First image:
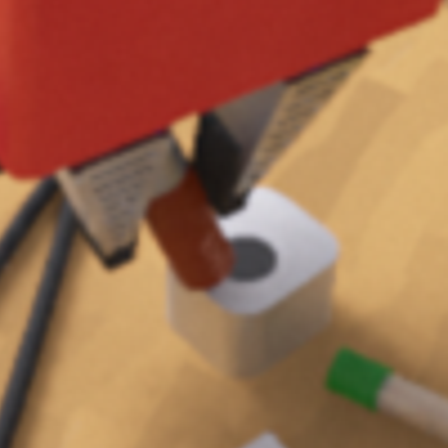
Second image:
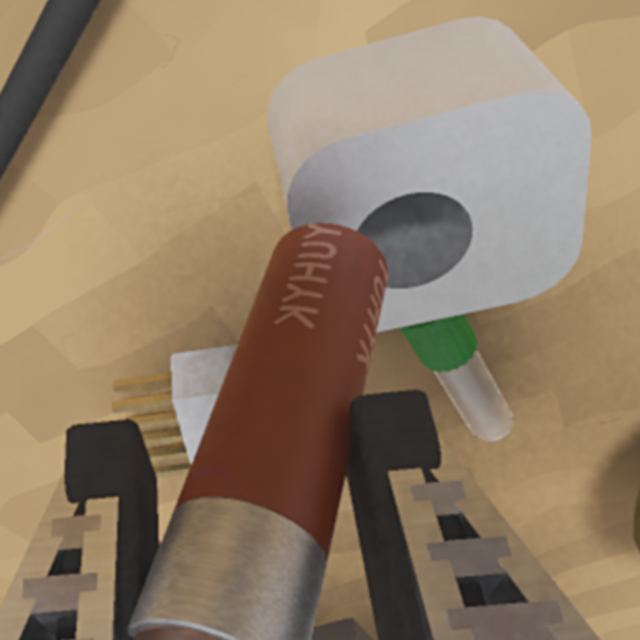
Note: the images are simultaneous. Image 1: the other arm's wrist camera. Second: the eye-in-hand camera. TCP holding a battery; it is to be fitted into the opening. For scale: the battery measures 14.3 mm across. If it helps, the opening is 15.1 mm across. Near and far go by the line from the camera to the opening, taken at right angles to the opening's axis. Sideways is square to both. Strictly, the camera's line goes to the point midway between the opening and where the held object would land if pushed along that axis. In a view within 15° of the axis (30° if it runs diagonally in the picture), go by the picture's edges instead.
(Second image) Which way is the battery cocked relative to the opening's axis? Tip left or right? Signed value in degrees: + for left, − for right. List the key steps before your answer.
Tip at (329, 267)
30 mm back along its center line: (270, 465)
If it were straight, that would be at (384, 466)
The difference has a component of 107.1 px left
At about 10.53 px/mm, that's 107.1 / 10.53 = 10.2 mm
Its tail end leans asin(10.2 / 30) = 20° that way, so its tip points right
=> -20
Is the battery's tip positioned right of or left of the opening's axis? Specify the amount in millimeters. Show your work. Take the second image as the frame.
Tip at (329, 267), opening at (411, 242)
Gap along the axis ≈ 3.8 mm
Pushed straight in, it lands at (324, 249)
Its miss has a component of 84.8 px left
Scale that way ≈ 8.18 px/mm
Offset = 84.8 / 8.18 = 10.4 mm
=> left, 10.4 mm
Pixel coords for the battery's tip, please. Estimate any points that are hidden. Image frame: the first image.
(204, 264)
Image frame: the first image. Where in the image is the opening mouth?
(245, 258)
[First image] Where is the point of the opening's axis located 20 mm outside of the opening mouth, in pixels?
(248, 194)
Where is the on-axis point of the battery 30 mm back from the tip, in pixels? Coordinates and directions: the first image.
(166, 191)
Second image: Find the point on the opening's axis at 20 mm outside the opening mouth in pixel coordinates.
(459, 354)
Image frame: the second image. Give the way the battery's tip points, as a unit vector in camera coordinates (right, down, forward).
[0.32, -0.67, 0.67]
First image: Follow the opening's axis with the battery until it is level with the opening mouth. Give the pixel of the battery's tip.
(204, 276)
